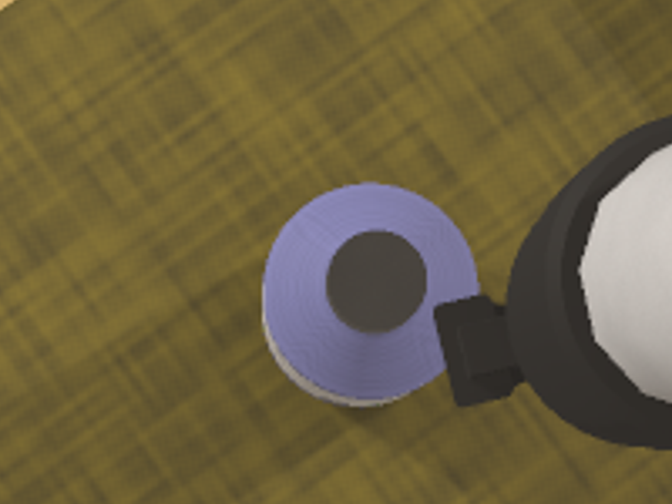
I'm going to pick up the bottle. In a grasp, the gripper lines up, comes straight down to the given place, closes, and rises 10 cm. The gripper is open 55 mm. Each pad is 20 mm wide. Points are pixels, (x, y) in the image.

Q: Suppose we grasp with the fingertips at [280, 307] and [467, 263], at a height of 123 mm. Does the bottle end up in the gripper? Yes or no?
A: Yes
